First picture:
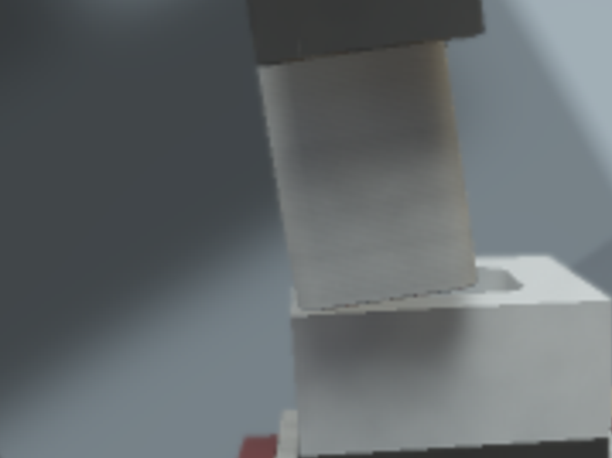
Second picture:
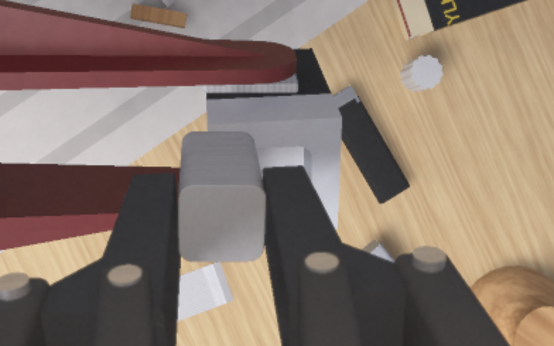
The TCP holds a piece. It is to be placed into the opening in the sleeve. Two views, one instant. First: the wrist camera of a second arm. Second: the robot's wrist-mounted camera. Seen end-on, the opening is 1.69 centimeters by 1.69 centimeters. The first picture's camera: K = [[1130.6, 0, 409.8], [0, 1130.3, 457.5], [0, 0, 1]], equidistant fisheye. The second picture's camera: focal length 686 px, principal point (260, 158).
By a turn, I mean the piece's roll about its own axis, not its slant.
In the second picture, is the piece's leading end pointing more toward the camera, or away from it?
Away

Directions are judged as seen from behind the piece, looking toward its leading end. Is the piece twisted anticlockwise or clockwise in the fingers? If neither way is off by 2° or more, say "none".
Clockwise
